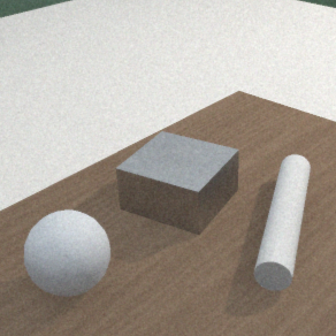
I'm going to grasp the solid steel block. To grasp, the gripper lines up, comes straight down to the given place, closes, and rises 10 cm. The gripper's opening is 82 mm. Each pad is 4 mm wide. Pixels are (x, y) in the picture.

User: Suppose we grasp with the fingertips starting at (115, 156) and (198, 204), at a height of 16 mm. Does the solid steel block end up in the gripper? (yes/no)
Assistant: no
